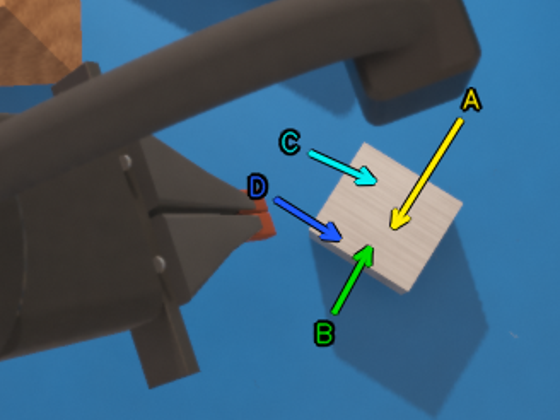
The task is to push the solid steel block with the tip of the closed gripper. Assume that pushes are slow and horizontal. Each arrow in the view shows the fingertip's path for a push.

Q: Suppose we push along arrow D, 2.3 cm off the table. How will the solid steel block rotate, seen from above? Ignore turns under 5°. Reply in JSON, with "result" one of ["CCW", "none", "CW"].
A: {"result": "CCW"}

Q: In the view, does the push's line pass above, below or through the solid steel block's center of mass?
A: Below it

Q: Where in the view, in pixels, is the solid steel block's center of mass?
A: (383, 220)

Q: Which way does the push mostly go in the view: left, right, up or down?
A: right

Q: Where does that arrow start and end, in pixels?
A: From (276, 199) to (337, 238)
